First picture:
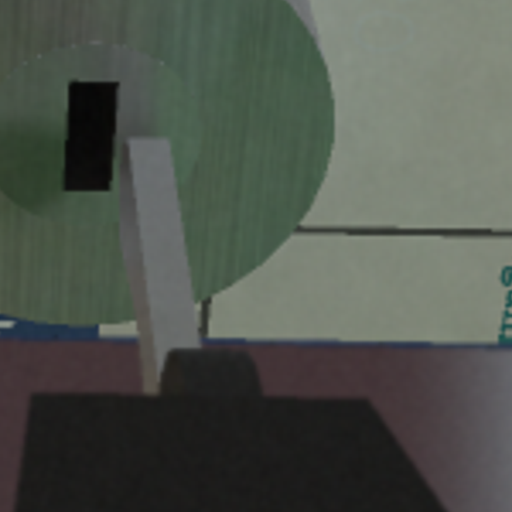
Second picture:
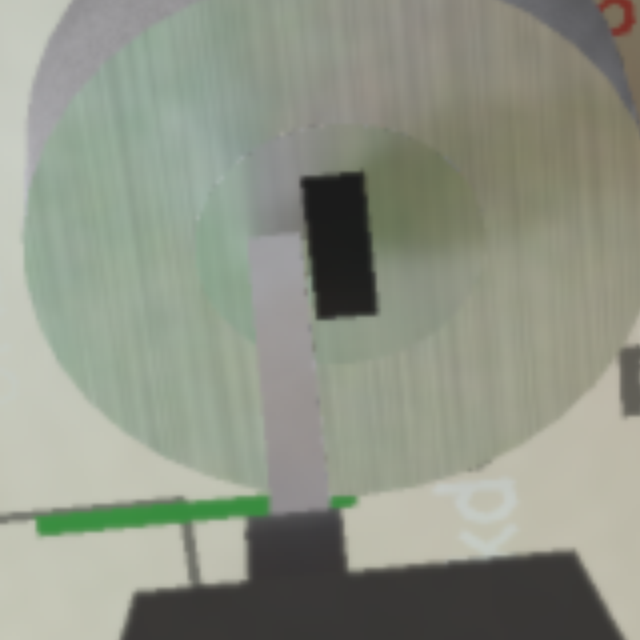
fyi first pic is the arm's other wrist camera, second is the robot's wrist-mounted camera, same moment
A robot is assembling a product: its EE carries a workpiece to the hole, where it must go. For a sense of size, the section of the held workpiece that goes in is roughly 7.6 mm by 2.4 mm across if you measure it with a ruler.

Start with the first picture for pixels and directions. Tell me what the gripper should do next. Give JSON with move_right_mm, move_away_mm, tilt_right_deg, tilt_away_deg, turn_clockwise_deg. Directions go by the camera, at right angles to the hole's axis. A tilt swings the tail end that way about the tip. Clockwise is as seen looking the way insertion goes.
{"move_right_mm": -2.8, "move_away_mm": -1.0, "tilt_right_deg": 0, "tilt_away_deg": 1, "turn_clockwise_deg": 0}
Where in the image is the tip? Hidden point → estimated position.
(140, 161)
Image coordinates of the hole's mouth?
(90, 136)
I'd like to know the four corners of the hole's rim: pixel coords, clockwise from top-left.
(69, 80), (119, 81), (111, 191), (62, 190)
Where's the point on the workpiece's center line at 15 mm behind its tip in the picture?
(161, 320)
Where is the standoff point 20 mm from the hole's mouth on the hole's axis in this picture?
(112, 352)
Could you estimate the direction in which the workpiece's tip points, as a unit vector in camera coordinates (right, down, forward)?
[0.01, -0.49, 0.87]
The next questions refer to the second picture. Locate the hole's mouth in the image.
(340, 246)
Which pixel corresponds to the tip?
(278, 264)
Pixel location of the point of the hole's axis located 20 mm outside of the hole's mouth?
(374, 523)
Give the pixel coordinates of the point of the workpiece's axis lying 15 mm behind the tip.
(297, 472)
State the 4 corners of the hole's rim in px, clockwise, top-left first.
(299, 176), (364, 169), (379, 313), (316, 320)
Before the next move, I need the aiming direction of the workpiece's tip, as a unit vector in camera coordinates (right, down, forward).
[0.01, -0.49, 0.87]
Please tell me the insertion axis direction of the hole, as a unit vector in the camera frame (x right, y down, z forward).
[0.02, -0.48, 0.88]
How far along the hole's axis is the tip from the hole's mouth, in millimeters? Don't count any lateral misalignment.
1.7 mm
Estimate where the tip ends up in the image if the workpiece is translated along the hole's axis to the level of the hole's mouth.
(276, 243)
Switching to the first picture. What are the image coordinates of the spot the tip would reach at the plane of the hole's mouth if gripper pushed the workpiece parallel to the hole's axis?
(138, 144)
